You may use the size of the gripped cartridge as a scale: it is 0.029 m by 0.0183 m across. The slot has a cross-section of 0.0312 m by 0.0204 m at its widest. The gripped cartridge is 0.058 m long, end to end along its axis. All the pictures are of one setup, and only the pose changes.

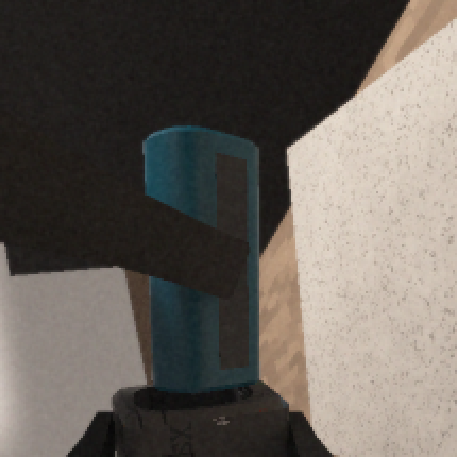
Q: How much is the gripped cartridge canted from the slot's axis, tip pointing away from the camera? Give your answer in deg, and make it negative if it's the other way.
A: -12

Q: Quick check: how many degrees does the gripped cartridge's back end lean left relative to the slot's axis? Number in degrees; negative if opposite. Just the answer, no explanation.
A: -1

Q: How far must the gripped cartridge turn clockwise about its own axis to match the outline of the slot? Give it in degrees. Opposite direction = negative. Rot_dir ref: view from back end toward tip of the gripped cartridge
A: 31
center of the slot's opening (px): [192, 393]

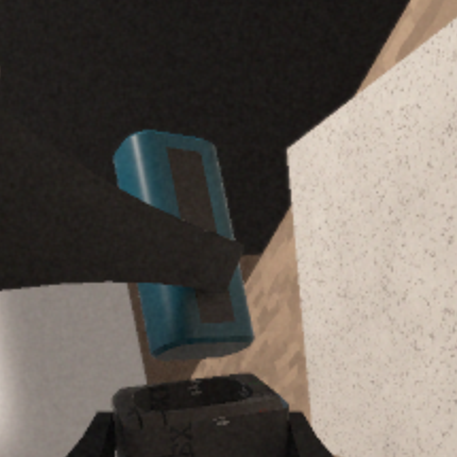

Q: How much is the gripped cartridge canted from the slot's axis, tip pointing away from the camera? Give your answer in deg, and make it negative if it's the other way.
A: -28

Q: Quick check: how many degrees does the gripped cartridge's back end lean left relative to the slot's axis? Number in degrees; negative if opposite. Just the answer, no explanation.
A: 9

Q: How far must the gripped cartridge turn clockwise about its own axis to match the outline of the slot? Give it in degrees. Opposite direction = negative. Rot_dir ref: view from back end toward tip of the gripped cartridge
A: 19
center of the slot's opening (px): [192, 393]

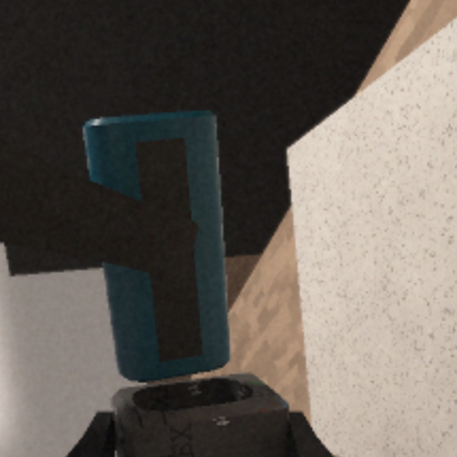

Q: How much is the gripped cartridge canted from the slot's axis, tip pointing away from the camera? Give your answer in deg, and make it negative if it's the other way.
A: 2

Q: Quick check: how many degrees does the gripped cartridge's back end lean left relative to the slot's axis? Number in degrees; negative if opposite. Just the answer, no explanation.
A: 3

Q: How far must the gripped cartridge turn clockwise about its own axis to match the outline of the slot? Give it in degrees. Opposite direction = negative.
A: 0
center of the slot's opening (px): [192, 393]

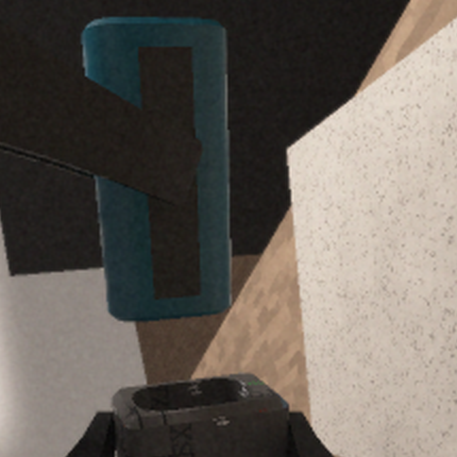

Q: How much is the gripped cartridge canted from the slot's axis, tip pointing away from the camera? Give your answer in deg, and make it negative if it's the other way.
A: 0

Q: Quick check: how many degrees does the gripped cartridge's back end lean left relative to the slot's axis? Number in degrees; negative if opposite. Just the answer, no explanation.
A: 0

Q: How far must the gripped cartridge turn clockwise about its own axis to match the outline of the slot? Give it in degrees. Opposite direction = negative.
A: 0
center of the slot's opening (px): [192, 393]

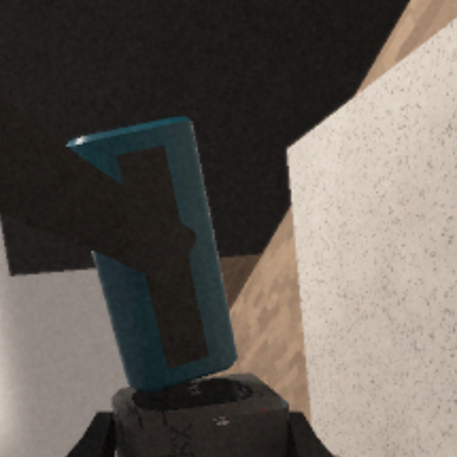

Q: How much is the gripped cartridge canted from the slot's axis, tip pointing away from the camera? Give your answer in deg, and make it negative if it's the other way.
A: 0

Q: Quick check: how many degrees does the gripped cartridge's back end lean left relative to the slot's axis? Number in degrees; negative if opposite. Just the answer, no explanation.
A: 10

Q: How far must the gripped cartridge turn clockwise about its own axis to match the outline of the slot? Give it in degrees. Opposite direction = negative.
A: 2
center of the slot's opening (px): [192, 393]

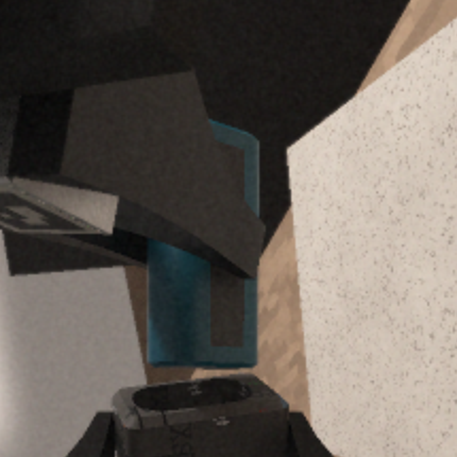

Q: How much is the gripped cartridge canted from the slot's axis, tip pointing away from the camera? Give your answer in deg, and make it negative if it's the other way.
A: -19

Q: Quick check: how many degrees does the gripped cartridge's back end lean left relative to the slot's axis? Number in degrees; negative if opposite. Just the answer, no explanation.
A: -2

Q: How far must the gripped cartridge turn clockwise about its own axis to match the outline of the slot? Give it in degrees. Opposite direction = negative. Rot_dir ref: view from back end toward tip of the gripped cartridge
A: 23
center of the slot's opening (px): [192, 393]

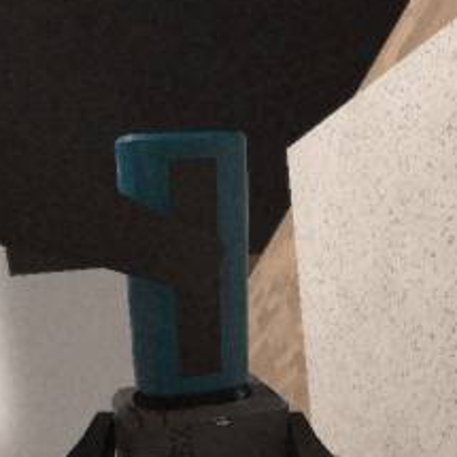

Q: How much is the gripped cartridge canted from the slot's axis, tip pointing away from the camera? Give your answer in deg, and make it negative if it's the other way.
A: 0

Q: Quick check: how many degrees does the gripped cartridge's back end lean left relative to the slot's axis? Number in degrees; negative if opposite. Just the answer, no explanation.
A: 0

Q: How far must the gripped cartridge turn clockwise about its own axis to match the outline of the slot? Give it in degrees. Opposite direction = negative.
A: 0
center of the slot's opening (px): [192, 393]

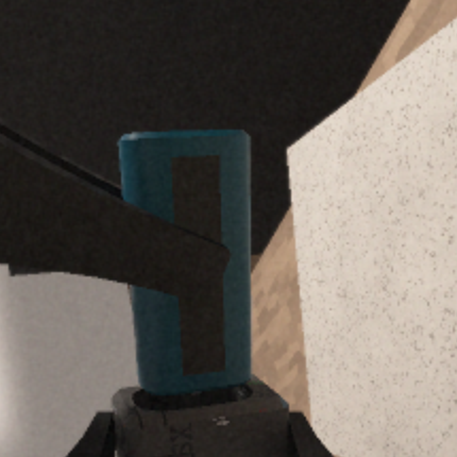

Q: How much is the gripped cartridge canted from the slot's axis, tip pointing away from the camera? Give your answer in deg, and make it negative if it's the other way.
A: 0

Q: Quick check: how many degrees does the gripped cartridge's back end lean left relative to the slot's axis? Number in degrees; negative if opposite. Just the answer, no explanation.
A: 0

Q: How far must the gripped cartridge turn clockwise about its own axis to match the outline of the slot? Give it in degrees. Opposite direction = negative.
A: 0
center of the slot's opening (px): [192, 393]
